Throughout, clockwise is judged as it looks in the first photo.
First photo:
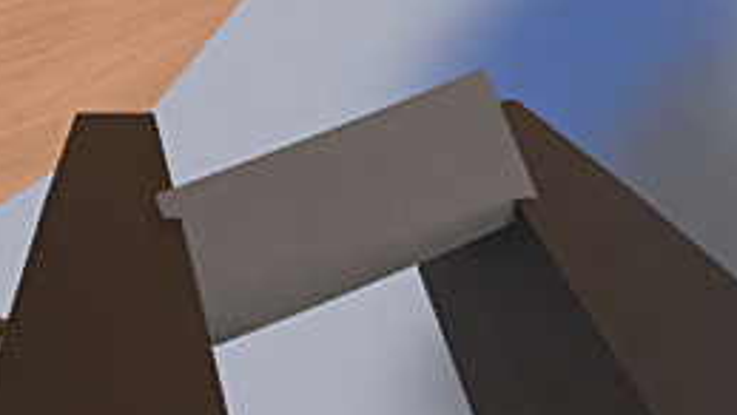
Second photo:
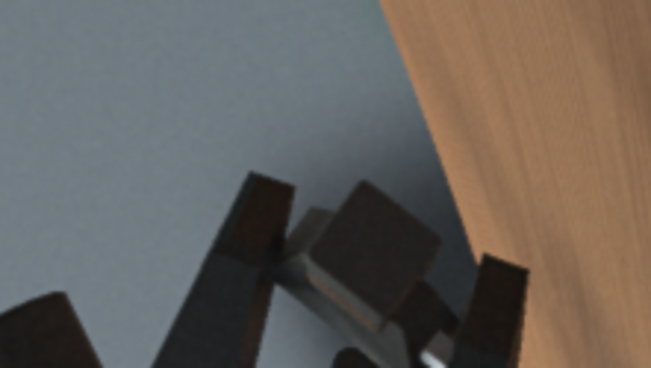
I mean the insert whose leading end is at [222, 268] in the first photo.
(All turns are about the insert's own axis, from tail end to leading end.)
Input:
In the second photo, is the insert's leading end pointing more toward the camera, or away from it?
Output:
Toward
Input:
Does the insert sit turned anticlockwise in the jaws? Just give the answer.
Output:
Yes
